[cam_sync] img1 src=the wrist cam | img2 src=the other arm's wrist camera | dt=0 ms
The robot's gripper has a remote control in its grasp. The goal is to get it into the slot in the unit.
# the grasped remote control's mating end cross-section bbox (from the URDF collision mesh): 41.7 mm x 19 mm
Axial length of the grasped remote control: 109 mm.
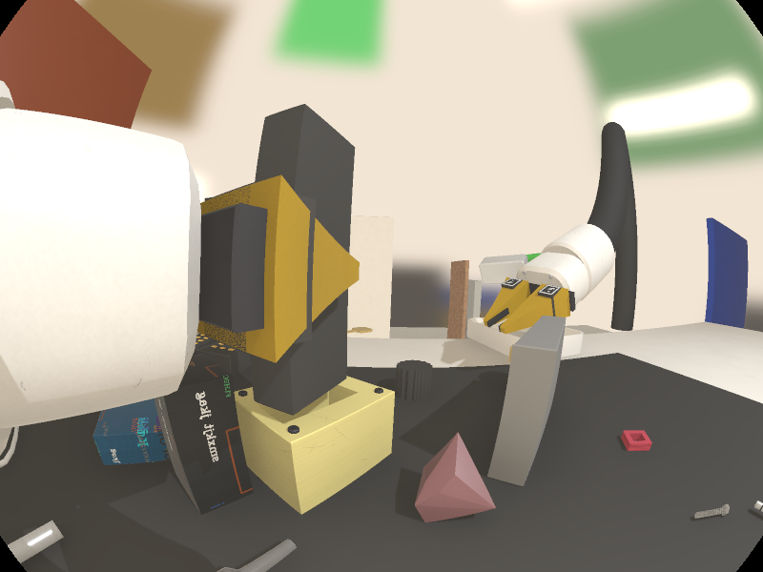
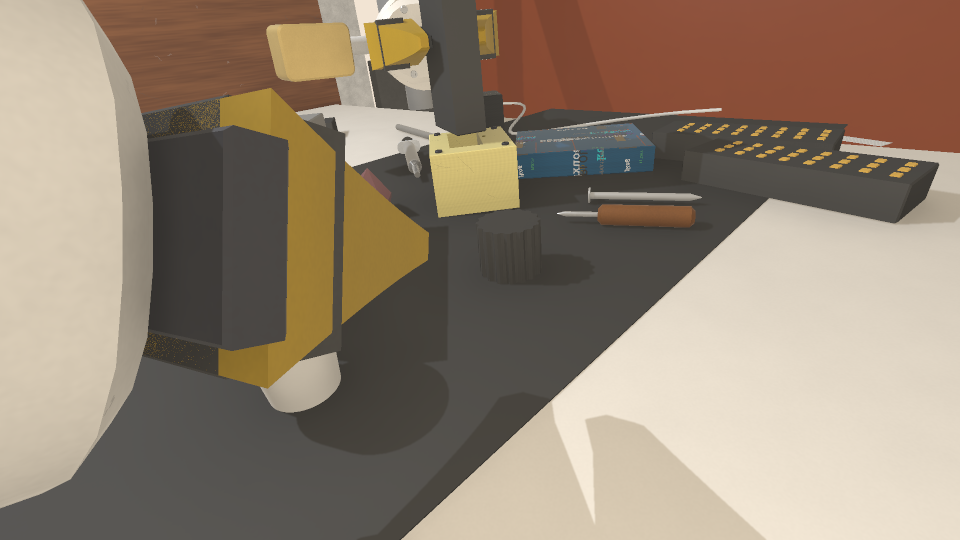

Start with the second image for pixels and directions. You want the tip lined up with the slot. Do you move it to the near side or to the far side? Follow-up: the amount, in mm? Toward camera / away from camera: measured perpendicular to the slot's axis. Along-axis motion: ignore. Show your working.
The second image: tip at [459, 128], slot at [463, 138]
The first image: tip at [304, 390], slot at [309, 399]
Let g be the gap along the axis, d the offset away from the second image's camera, and s the offset to the right in the second image
s ≈ -1.8 mm
In the second image it looks 6.4 mm out along the axis: 0.98 g + 0.2 d = 6.4
In the first image it looks -1.8 mm across the axis (right is positive): -0.81 d - 0.59 s = -1.8
Solving: g = 5.8 mm, d = 3.5 mm
Answer: near side, 3.5 mm
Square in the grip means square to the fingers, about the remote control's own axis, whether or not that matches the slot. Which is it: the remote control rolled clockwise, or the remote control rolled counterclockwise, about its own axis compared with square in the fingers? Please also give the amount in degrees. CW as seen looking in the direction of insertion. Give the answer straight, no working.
counterclockwise, 8°
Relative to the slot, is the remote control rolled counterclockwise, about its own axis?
yes
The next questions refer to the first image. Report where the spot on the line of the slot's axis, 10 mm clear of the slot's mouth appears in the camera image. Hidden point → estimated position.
[308, 378]
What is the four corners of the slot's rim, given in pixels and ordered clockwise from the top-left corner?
[255, 404], [328, 381], [358, 392], [282, 423]
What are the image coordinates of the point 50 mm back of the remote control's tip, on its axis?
[303, 270]
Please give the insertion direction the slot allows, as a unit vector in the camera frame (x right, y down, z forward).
[-0.04, 1.00, 0.05]
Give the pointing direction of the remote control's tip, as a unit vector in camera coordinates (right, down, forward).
[-0.04, 1.00, 0.05]
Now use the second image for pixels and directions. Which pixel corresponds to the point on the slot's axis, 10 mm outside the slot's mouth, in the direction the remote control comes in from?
[462, 122]
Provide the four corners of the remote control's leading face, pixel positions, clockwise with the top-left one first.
[437, 126], [461, 122], [484, 131], [457, 136]
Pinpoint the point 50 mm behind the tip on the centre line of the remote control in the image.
[449, 40]
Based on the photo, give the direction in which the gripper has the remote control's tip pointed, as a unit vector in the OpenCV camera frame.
[0.09, 0.87, 0.48]
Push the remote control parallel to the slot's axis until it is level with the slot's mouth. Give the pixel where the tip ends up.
[460, 138]
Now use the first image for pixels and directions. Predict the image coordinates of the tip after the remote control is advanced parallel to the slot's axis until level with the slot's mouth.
[305, 403]
